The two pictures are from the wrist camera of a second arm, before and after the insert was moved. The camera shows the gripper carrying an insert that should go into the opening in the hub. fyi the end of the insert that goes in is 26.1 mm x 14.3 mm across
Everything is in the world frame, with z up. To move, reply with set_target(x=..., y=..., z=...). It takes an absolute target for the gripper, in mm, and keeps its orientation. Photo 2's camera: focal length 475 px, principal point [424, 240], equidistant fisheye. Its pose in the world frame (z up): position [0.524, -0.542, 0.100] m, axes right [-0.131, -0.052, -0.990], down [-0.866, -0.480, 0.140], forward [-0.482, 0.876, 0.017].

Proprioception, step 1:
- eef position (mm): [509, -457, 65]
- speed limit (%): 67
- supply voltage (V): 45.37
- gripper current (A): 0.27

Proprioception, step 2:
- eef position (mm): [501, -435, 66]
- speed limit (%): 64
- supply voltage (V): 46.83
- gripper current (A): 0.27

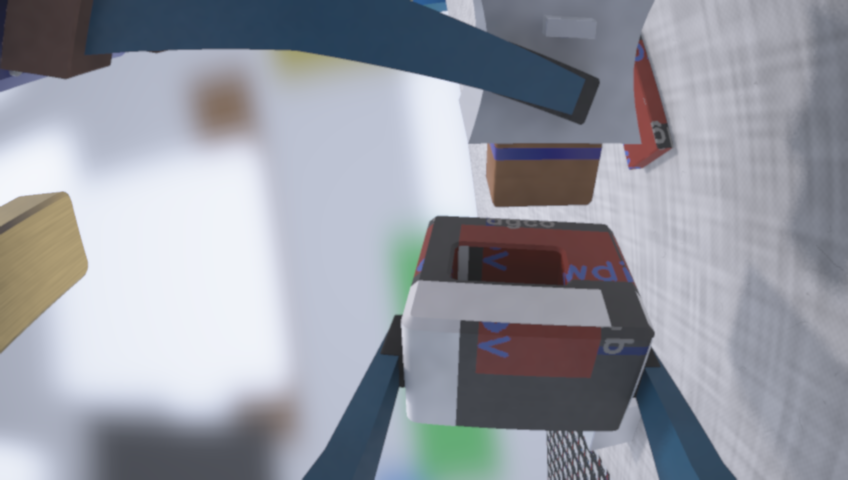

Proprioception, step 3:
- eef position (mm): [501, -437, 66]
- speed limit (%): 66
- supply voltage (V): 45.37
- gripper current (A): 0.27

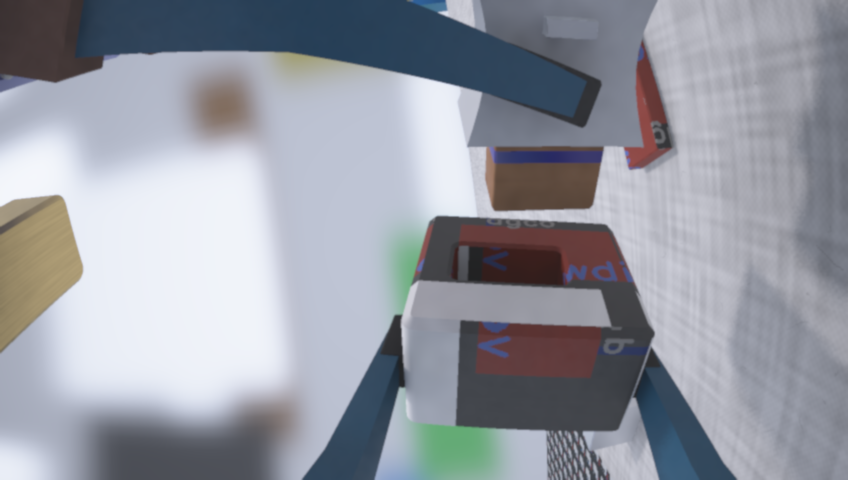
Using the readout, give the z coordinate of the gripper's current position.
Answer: 66 mm

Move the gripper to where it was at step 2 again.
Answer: set_target(x=501, y=-435, z=66)

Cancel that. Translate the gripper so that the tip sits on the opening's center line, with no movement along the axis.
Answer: set_target(x=502, y=-443, z=74)
